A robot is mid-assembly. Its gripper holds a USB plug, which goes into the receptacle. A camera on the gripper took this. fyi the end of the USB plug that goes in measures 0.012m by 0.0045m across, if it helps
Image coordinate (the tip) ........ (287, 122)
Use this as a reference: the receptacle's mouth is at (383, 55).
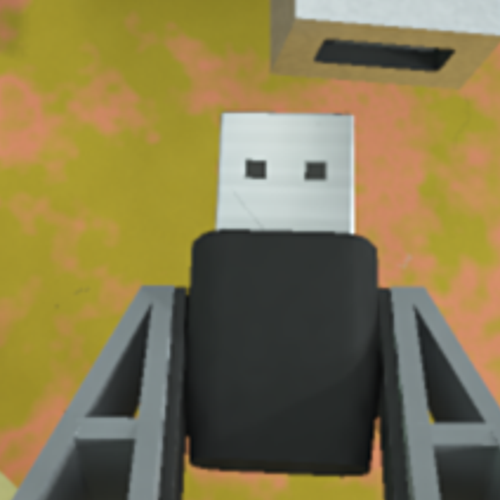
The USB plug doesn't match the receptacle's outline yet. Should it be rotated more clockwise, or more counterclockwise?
It should be rotated more clockwise.
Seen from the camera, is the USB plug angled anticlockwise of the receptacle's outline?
Yes
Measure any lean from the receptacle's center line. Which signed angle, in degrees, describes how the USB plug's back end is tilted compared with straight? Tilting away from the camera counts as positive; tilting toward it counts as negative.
-2°
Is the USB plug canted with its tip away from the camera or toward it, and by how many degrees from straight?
Tip away from the camera, 2°
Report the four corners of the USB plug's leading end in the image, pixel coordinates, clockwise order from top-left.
(220, 110), (354, 112), (351, 133), (223, 130)
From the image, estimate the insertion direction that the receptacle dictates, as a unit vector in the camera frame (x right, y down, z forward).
[0.03, -0.93, 0.37]
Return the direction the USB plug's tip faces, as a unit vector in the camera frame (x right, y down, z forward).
[0.06, -0.92, 0.40]
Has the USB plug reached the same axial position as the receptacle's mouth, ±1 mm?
No
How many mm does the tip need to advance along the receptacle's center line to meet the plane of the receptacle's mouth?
7.0 mm
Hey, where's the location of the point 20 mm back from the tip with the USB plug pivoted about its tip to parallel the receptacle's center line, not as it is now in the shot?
(288, 337)
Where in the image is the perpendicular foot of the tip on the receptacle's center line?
(386, 124)
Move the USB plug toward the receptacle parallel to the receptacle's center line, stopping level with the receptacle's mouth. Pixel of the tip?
(286, 53)
